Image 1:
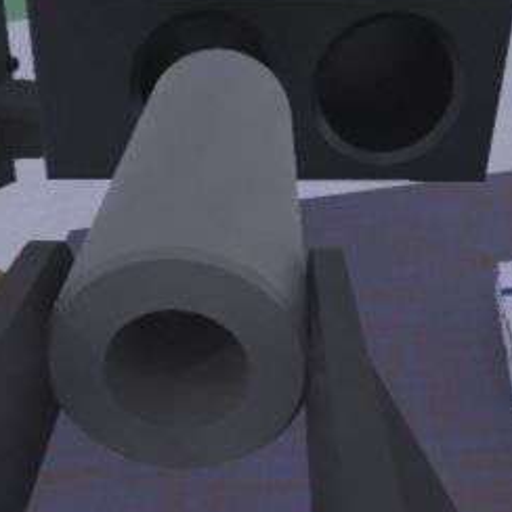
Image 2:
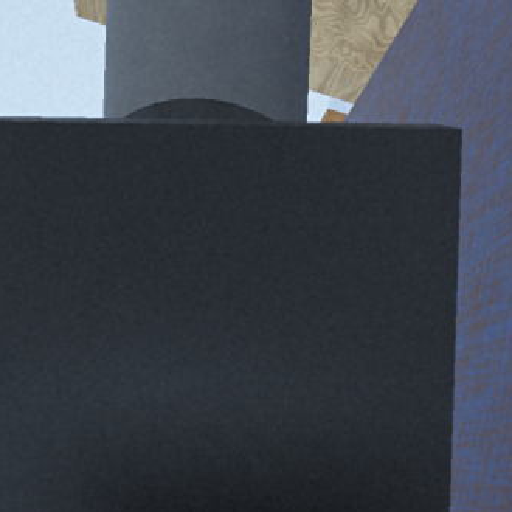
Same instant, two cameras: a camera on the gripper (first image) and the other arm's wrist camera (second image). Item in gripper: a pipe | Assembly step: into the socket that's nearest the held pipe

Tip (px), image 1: (219, 122)
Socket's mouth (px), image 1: (207, 90)
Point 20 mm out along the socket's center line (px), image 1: (205, 119)
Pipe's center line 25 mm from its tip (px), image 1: (210, 171)
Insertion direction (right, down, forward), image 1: [-0.02, -0.50, 0.87]
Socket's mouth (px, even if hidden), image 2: (195, 326)
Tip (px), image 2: (204, 173)
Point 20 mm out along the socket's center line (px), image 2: (201, 168)
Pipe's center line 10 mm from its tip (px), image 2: (207, 95)
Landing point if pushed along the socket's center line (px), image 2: (198, 334)
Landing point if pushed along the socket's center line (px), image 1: (219, 91)
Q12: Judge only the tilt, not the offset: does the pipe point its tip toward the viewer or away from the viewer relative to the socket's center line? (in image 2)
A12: Away
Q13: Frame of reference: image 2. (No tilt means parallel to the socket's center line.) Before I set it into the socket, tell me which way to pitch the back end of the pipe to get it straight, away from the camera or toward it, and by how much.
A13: Away from the camera by 3°
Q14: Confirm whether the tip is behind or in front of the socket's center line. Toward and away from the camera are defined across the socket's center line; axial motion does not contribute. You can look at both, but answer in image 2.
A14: Behind
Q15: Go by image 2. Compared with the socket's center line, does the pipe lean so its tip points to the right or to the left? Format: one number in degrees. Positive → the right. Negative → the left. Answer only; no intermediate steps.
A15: 0
